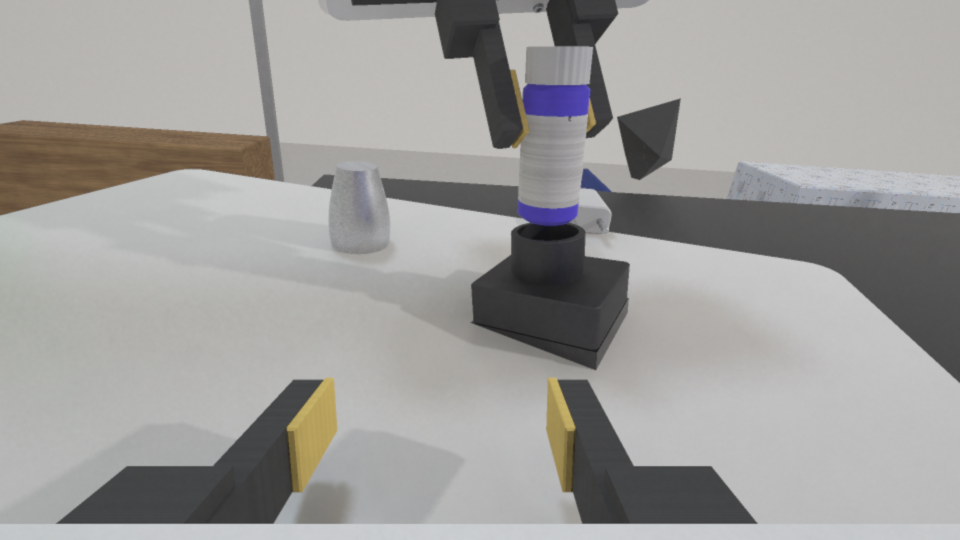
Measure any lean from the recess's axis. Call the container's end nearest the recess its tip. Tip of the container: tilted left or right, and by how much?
Left by 4°
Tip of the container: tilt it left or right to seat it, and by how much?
Right by 4°
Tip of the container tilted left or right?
Left
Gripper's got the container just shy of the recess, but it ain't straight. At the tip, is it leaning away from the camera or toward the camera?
Away
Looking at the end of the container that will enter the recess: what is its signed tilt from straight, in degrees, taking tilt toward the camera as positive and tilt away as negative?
-3°
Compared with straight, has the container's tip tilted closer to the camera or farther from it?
Farther from the camera.
